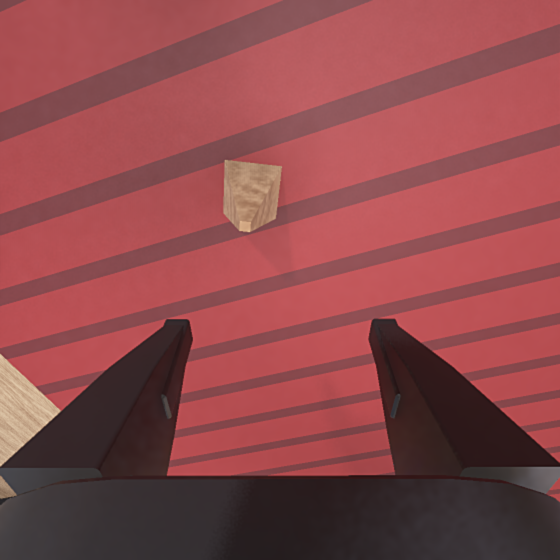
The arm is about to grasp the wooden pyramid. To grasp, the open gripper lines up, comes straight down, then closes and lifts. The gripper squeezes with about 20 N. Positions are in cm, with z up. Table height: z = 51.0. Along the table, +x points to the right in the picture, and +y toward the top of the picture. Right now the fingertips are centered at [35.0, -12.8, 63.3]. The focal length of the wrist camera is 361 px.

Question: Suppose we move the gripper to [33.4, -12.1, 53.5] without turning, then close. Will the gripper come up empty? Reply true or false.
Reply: true

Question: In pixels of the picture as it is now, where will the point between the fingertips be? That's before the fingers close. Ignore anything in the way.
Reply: [247, 182]

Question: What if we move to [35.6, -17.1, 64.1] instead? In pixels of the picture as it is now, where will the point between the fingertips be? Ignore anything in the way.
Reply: [300, 445]

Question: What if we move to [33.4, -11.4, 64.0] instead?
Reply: [216, 304]

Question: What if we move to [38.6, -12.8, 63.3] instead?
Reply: [413, 329]

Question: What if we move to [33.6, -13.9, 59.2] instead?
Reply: [244, 278]
